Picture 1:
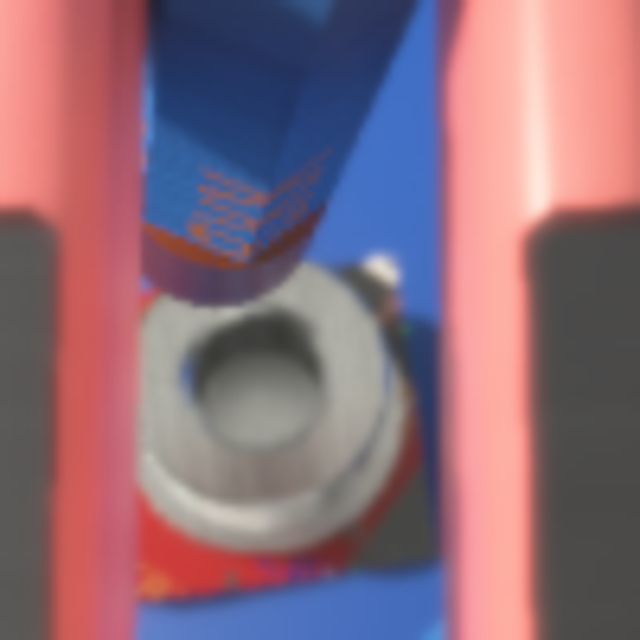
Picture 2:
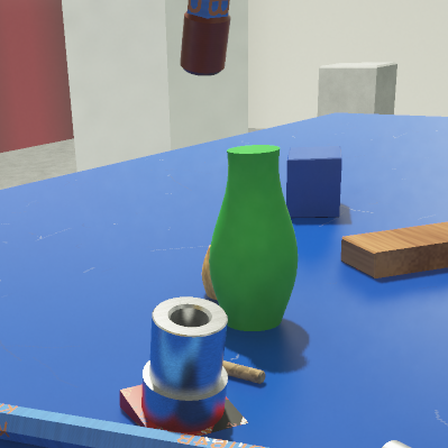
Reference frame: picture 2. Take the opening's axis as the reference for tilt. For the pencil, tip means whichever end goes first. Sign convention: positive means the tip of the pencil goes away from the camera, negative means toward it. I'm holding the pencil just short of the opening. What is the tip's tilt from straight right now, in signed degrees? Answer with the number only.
5
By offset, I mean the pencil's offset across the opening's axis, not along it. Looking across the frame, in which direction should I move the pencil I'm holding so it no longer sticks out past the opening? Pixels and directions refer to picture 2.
To the right.
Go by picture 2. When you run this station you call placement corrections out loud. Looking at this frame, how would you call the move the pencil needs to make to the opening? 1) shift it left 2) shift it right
2
